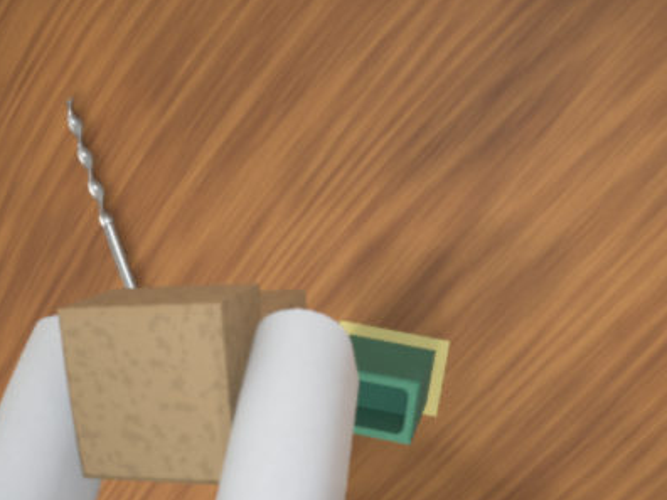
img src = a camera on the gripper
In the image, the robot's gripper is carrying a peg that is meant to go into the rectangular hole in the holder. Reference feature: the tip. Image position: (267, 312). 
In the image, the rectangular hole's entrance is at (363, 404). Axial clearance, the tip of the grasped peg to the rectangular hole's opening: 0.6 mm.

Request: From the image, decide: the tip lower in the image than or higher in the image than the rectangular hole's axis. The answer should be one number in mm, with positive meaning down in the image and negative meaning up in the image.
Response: -16.2
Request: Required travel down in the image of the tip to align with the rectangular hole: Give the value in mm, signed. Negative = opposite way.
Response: +16.2
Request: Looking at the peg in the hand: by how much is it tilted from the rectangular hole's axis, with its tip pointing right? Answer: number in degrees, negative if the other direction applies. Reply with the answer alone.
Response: -3
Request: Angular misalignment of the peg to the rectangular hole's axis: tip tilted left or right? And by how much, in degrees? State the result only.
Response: Left, 3°
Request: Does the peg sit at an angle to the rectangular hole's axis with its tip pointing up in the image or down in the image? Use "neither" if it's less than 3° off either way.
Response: neither
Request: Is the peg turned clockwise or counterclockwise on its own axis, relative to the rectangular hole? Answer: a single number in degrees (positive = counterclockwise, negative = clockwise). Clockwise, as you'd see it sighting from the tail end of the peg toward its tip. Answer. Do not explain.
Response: +11
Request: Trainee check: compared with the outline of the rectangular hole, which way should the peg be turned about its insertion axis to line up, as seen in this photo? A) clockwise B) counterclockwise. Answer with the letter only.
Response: A
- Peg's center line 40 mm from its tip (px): (175, 375)
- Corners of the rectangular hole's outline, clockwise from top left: (324, 373), (409, 389), (402, 435), (319, 418)
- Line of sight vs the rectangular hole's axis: 20°
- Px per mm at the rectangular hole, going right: 5.7
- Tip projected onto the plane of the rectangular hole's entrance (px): (268, 311)
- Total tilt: 3°
